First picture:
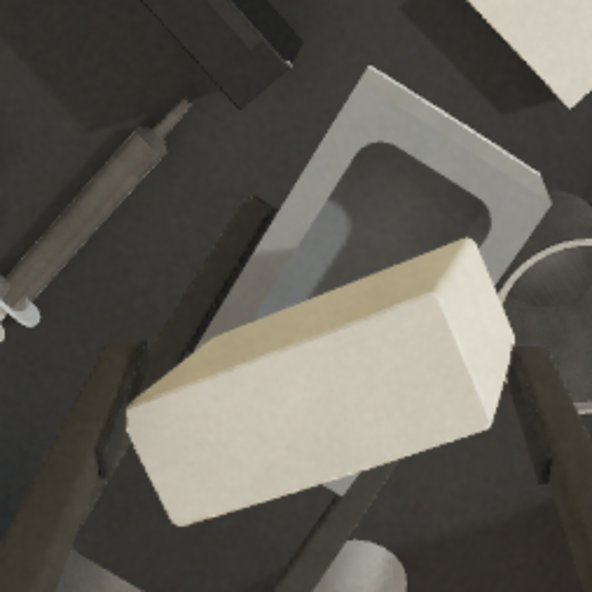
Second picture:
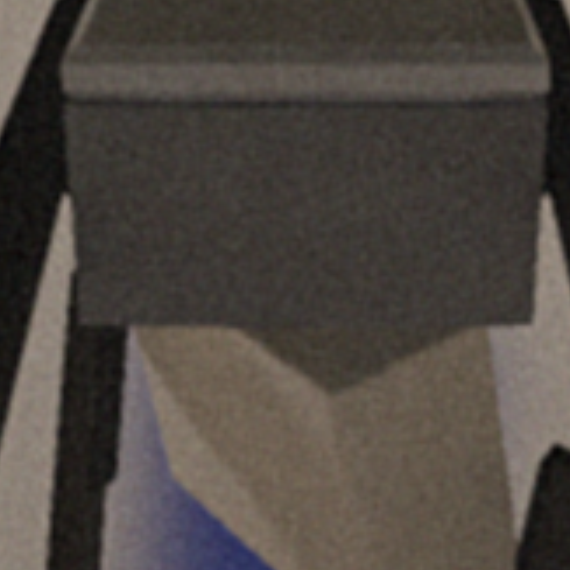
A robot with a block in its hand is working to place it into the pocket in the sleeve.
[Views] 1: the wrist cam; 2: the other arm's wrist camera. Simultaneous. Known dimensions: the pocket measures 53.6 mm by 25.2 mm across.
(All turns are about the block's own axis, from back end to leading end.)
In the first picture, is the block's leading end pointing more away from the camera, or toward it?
Away
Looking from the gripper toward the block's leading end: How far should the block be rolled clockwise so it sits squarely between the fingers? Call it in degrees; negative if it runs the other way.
25
